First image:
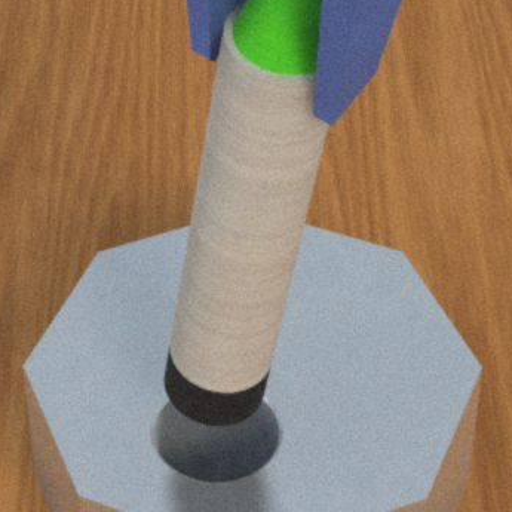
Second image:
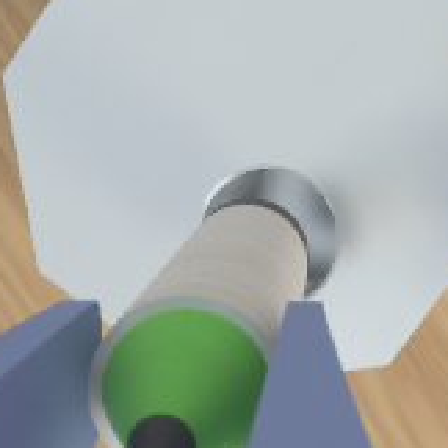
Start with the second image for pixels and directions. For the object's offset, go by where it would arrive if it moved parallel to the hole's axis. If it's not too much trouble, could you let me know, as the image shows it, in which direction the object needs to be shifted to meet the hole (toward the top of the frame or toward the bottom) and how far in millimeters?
Toward the top of the frame, 1 mm

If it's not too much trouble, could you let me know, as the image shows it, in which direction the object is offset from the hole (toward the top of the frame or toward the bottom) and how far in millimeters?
Toward the bottom of the frame, 1 mm

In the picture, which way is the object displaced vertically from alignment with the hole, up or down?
Down

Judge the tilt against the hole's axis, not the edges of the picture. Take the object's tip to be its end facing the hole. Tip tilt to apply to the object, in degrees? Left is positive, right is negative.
-9°
